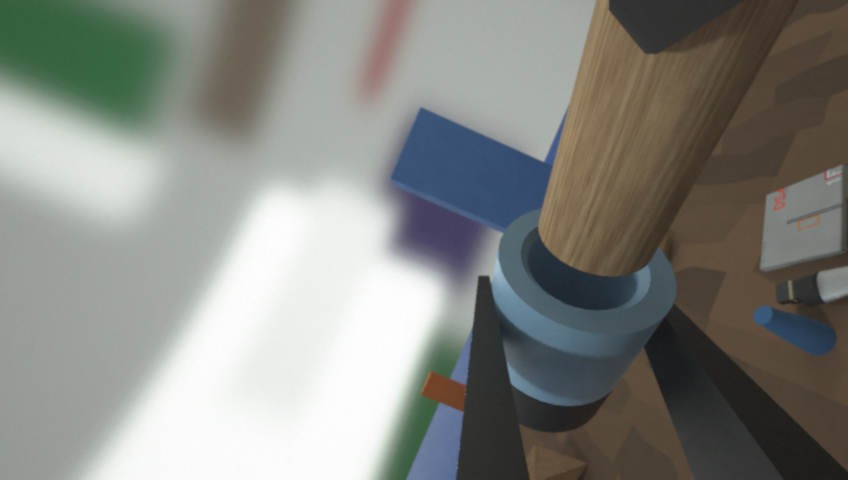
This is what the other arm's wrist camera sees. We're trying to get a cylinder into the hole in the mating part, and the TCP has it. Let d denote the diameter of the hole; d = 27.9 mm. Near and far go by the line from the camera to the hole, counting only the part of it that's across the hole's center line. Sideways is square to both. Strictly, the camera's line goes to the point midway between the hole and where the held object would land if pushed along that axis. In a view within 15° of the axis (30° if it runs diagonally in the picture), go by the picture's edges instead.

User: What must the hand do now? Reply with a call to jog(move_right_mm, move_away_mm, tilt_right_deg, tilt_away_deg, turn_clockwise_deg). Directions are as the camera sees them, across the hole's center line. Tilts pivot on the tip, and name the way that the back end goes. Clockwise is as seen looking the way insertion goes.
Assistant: jog(0.0, 0.0, 0, 0, 0)

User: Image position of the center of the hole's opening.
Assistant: [583, 260]

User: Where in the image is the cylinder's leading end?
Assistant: [594, 233]

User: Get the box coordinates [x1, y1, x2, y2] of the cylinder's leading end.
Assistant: [538, 199, 653, 276]

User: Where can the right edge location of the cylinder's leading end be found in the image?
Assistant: [653, 254]

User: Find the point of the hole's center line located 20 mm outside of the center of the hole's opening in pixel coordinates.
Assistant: [608, 199]

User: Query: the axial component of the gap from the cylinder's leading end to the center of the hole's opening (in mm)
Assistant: 9.5

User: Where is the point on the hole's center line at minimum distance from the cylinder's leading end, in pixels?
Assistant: [594, 233]

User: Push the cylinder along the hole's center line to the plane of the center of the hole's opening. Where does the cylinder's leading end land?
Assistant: [583, 260]

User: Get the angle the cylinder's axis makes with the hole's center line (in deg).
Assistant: 0
